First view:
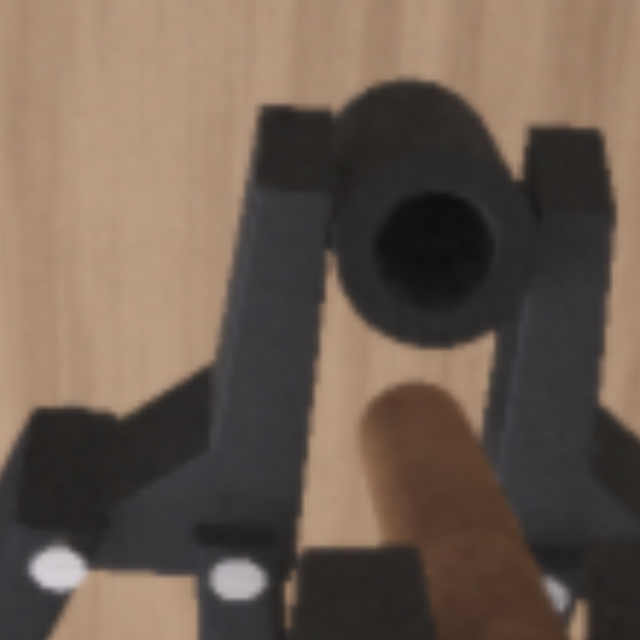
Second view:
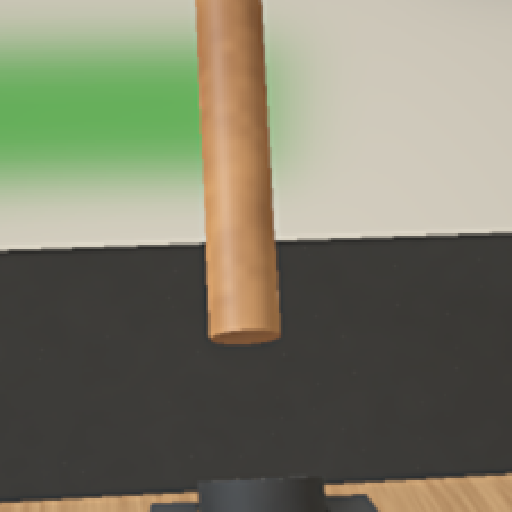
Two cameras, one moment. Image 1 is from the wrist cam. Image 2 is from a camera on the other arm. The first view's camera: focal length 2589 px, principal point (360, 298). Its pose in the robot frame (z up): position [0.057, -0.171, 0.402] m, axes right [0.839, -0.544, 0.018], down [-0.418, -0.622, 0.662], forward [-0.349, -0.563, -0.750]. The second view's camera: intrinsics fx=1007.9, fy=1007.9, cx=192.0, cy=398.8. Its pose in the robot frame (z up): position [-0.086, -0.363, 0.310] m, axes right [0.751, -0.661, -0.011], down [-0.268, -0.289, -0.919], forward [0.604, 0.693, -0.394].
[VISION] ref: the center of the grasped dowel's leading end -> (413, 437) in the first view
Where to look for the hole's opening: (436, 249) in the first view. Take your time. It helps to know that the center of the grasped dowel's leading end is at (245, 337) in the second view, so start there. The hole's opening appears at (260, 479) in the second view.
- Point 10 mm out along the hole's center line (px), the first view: (447, 280)
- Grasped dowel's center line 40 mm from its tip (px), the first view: (471, 597)
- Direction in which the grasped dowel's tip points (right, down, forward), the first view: [-0.06, -0.17, 0.98]
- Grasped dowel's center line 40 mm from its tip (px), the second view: (229, 16)
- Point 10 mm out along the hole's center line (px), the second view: (257, 399)
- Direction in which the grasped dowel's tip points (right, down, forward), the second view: [0.04, 0.99, -0.15]
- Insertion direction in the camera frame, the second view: [0.04, 1.00, -0.07]
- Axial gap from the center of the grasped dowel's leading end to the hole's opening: 17 mm
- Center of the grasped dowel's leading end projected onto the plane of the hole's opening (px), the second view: (252, 480)
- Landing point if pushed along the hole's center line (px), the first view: (398, 375)
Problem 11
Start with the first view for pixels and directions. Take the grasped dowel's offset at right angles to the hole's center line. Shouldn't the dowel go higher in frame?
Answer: Yes
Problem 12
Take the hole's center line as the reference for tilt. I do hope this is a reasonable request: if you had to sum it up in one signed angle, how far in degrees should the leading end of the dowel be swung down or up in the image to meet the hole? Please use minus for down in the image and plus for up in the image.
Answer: +4°
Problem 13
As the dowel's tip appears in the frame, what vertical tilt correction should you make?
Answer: Tip tilted up
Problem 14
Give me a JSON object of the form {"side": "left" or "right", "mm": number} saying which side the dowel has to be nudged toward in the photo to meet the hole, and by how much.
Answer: {"side": "right", "mm": 3}
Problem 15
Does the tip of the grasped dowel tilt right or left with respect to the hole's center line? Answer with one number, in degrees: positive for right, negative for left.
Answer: -1
